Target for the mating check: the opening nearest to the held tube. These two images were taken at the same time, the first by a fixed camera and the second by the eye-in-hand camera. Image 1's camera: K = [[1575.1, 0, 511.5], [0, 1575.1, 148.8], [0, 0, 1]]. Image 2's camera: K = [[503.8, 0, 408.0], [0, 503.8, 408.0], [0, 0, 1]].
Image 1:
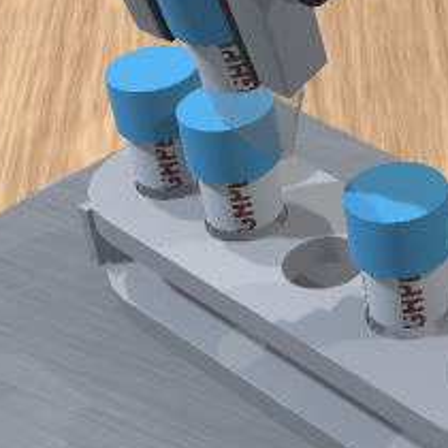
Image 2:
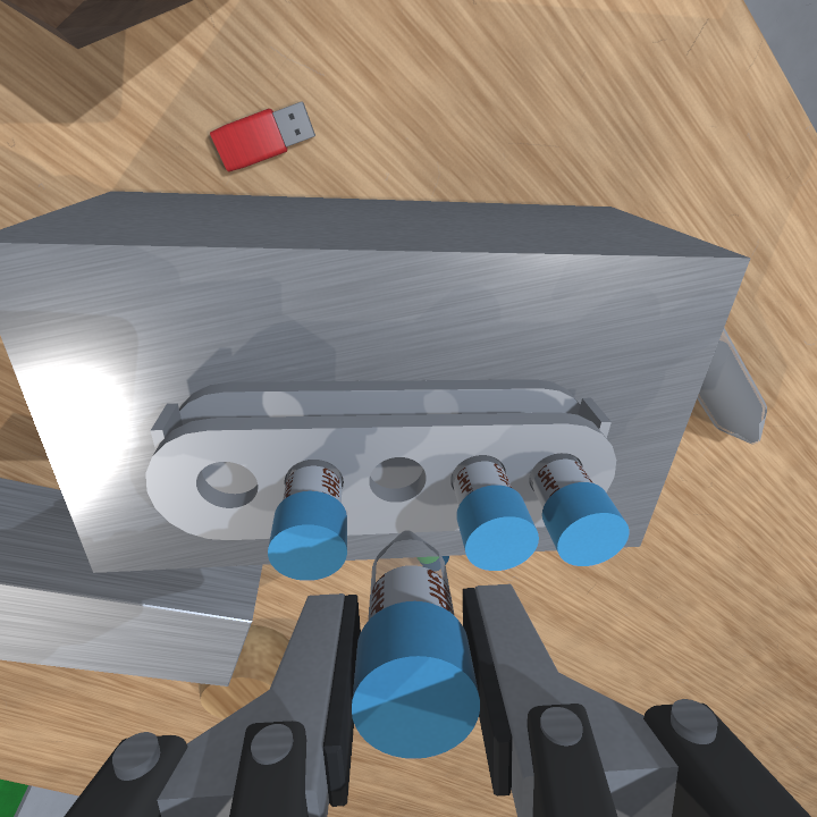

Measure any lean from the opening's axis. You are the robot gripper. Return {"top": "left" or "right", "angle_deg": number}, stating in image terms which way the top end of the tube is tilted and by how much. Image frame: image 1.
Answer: {"top": "left", "angle_deg": 9}
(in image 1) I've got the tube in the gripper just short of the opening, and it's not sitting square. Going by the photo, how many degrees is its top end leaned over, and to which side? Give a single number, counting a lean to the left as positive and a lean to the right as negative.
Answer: 9°
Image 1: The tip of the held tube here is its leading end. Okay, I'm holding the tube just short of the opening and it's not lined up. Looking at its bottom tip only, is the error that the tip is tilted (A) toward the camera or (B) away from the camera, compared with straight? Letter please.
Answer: B
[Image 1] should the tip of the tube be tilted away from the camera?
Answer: no
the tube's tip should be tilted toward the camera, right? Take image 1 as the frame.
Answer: yes
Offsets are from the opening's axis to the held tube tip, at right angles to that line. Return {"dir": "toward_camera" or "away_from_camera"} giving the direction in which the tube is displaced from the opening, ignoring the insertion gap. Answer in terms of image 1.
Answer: {"dir": "toward_camera"}
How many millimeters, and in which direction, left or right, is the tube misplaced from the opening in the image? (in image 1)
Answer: 4.2 mm, left
